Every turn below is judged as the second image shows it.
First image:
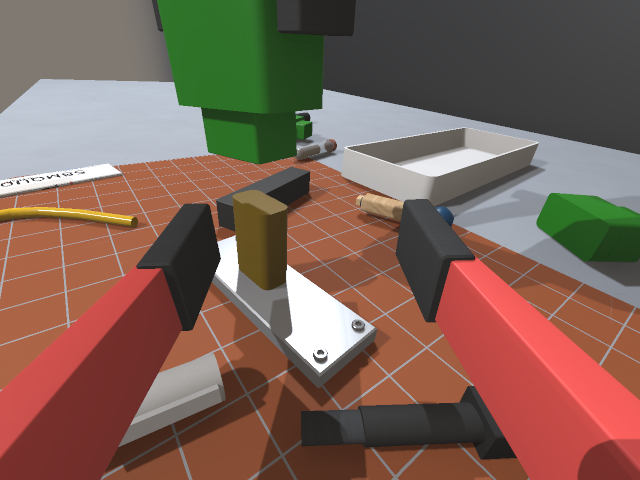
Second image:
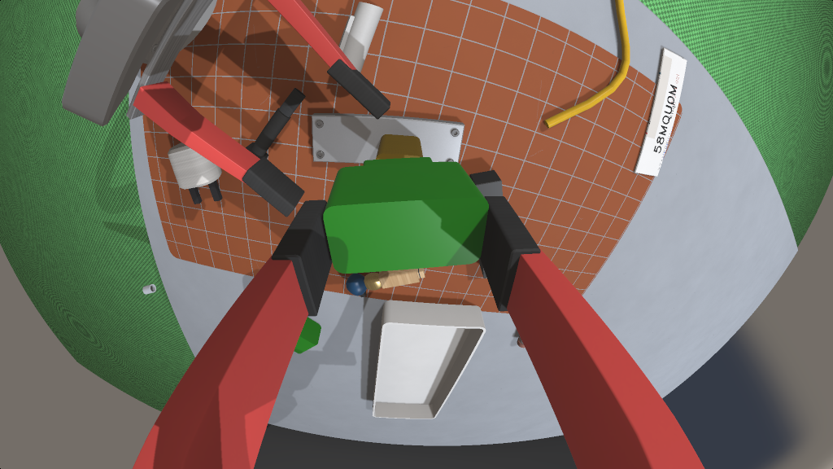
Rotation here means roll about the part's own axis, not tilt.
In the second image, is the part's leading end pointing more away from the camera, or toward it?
away

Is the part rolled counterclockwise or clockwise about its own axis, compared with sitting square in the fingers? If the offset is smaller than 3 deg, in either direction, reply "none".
none
